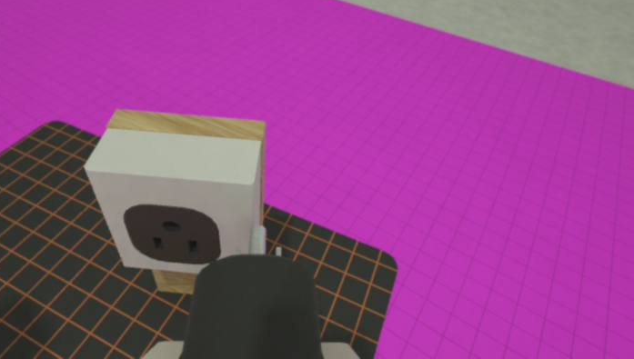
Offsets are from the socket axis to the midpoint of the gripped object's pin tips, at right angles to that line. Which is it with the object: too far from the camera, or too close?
Too close to the camera, 20.0 mm.
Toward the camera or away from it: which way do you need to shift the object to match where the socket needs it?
Away
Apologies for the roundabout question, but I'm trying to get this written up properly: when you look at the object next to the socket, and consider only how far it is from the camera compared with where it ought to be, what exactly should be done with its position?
Move it farther from the camera
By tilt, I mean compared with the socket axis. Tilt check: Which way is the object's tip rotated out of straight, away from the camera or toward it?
The tip is rotated 6.4° away from the camera.
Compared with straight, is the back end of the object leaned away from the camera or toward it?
Toward the camera
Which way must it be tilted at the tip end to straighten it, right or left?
right
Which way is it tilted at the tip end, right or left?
left
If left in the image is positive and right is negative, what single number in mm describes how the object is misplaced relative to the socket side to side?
-27.2 mm
